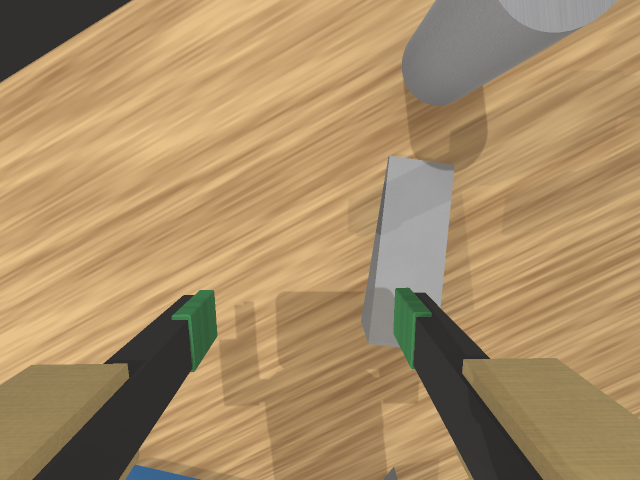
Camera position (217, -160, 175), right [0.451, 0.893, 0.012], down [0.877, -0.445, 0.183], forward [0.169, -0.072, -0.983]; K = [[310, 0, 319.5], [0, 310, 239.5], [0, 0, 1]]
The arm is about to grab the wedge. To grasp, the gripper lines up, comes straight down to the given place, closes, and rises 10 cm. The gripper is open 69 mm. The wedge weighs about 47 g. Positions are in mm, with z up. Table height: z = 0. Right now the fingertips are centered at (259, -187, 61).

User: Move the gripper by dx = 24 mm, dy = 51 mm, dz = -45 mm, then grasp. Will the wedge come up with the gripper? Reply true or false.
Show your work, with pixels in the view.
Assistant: Open fingertips: (348, 275) and (477, 274)
Their height above the table: 16 mm
Way in: clear.
The fingers overlap it by 4 mm from their tips.
Width at the pads: 37 mm
Once gripped, the pads press on it about 15° from head-on.
Weight: about 47 g
Center of mass: (404, 272), 1 mm horizontally from the middle of where it's gripped
The pads can hold that.
Answer: true

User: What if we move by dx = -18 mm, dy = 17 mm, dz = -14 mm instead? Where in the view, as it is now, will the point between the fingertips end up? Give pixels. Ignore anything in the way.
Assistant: (322, 246)
